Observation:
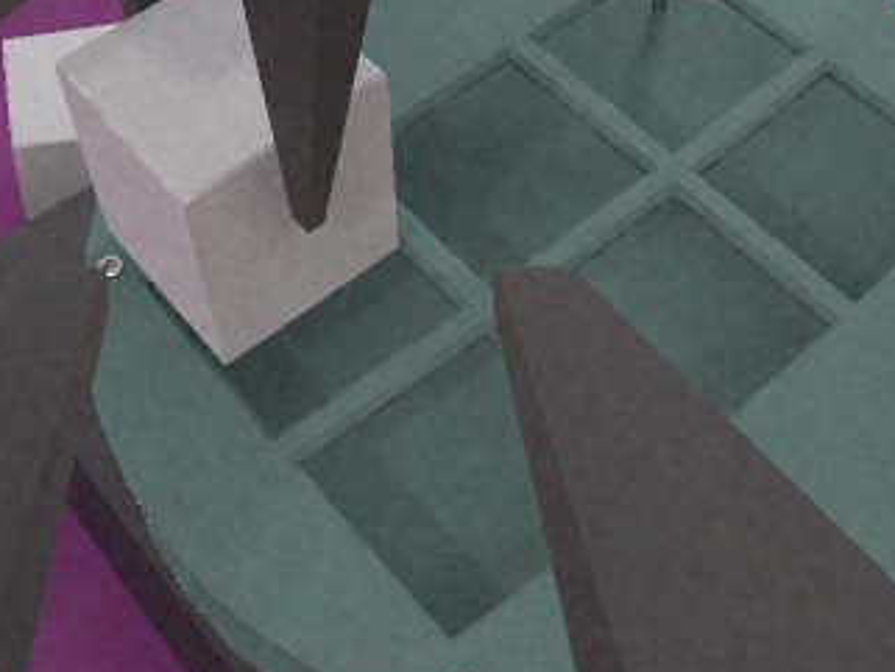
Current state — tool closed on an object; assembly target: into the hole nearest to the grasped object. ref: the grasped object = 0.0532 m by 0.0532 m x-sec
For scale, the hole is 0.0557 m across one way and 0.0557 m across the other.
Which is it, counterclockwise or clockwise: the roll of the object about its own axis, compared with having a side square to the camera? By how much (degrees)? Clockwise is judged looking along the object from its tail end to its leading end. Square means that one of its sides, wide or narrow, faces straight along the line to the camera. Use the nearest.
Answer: Counterclockwise, 27°

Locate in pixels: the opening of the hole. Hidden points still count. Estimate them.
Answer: (301, 292)

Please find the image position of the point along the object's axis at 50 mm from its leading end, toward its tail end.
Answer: (224, 111)

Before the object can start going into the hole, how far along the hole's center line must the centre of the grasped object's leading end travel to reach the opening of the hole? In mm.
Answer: 1.1 mm

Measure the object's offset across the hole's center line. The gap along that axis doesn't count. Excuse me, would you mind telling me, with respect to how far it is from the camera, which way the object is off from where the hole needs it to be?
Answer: Too far from the camera

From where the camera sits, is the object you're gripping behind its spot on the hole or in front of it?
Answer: Behind

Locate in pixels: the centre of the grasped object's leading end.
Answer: (250, 240)

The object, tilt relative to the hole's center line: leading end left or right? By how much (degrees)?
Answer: 0°

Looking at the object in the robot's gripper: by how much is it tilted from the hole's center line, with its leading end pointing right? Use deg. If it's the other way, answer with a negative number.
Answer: 0

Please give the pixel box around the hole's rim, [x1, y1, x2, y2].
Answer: [147, 168, 461, 431]

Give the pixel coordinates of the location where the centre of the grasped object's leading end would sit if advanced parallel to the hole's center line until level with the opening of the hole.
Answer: (251, 243)

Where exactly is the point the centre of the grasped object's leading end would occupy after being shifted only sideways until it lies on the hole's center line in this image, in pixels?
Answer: (300, 289)
